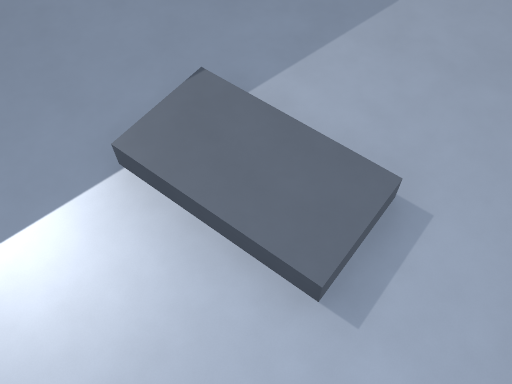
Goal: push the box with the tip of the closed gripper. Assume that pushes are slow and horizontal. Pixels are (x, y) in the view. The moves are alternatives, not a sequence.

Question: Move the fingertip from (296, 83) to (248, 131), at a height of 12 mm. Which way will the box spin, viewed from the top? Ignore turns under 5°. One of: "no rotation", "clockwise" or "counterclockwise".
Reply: counterclockwise

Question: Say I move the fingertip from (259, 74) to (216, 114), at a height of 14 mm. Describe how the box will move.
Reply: It slides, and turns counterclockwise by about 15° (seen from above).

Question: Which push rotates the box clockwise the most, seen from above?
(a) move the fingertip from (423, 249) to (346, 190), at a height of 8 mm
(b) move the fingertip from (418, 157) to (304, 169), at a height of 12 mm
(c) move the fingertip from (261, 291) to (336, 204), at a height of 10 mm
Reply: (b)

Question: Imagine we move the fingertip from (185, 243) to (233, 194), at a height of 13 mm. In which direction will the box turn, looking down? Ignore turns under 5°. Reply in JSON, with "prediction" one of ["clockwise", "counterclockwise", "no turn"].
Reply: {"prediction": "no turn"}

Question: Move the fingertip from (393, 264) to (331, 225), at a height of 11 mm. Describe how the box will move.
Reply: It slides along with almost no turn.

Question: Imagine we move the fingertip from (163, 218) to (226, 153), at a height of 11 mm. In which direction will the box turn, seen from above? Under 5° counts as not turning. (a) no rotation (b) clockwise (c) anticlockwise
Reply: b

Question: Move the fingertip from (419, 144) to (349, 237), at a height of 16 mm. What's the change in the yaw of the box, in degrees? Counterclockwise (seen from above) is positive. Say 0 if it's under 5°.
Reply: -27

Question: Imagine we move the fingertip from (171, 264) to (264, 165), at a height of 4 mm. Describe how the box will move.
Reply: It slides along with almost no turn.

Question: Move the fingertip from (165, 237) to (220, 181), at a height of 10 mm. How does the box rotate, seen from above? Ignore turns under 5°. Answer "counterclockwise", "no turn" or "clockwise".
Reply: clockwise

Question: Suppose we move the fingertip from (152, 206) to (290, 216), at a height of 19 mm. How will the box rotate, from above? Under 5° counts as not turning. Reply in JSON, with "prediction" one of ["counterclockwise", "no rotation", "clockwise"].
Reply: {"prediction": "counterclockwise"}

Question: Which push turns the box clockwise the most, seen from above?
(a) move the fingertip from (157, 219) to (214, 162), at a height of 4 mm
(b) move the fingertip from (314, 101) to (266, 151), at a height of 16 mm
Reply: (a)
